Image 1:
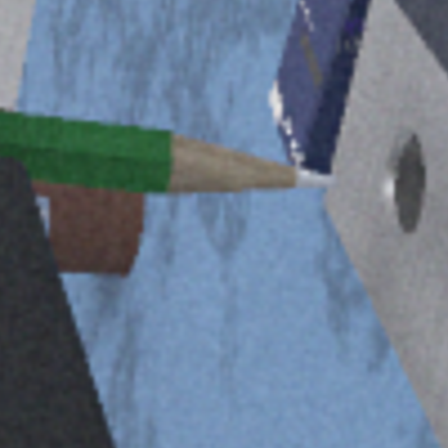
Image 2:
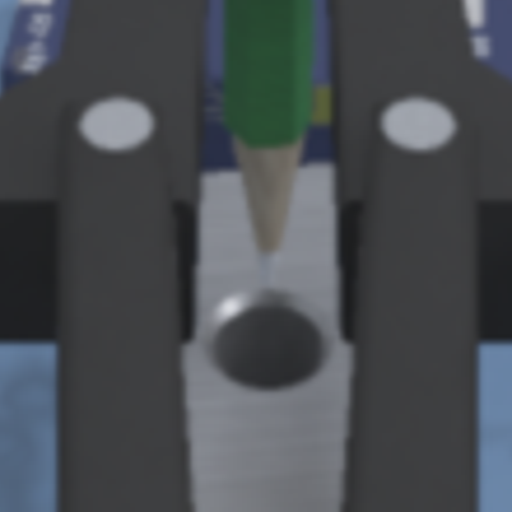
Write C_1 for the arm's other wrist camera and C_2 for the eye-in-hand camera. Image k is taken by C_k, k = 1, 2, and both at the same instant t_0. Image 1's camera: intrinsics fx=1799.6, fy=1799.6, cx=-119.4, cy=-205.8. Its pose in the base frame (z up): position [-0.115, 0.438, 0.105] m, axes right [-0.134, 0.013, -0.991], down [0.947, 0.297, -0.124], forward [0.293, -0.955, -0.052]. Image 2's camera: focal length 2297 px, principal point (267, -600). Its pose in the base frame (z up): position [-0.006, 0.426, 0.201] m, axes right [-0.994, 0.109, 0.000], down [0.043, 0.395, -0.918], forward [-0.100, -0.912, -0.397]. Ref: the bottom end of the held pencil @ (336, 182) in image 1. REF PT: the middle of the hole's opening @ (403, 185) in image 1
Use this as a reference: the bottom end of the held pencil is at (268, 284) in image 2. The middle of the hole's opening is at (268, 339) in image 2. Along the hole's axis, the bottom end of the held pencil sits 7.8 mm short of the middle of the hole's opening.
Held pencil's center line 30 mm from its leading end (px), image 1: (66, 151)
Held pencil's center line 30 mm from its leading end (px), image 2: (268, 23)
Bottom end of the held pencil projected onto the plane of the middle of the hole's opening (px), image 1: (406, 190)
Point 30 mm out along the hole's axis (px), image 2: (268, 86)

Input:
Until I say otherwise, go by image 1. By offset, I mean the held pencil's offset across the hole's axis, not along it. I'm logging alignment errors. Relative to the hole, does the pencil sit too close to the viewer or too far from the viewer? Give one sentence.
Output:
It sits too close to the viewer.

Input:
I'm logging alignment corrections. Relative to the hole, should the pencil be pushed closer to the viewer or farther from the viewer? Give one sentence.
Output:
It should be pushed farther from the viewer.
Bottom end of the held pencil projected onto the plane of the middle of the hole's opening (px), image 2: (268, 347)
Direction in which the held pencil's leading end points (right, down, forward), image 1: [0.99, 0.12, 0.05]
